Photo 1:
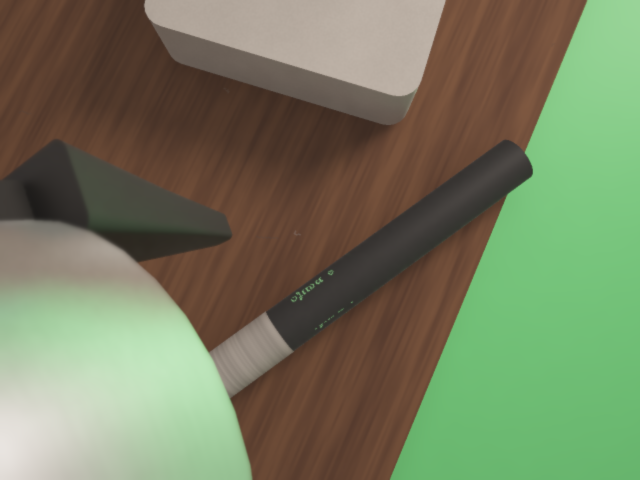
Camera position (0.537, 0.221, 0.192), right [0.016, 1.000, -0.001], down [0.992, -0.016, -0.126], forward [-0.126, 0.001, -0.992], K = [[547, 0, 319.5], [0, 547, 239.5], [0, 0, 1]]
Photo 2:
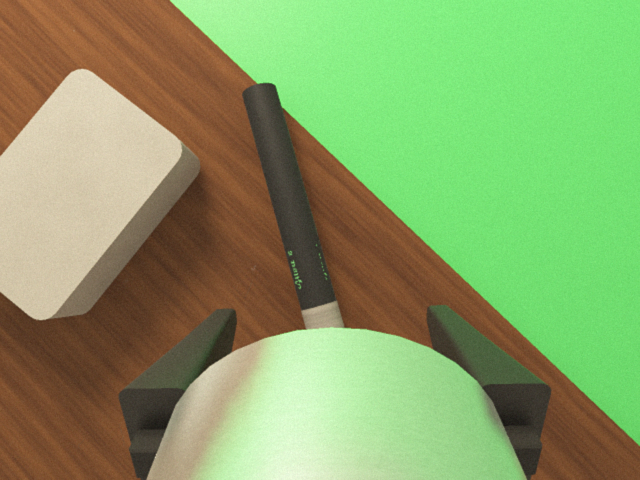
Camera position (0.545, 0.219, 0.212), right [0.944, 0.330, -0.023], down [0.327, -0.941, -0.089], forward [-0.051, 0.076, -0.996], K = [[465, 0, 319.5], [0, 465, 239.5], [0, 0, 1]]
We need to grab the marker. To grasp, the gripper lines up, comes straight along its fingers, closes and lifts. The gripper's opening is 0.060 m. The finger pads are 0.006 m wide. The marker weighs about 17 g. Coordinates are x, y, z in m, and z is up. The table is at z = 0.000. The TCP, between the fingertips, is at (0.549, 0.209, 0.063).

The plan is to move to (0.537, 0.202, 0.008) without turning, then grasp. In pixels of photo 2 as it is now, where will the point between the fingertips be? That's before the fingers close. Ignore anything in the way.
(299, 312)

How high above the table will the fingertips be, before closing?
0.008 m

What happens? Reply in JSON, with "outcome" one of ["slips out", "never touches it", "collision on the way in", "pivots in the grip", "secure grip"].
{"outcome": "secure grip"}
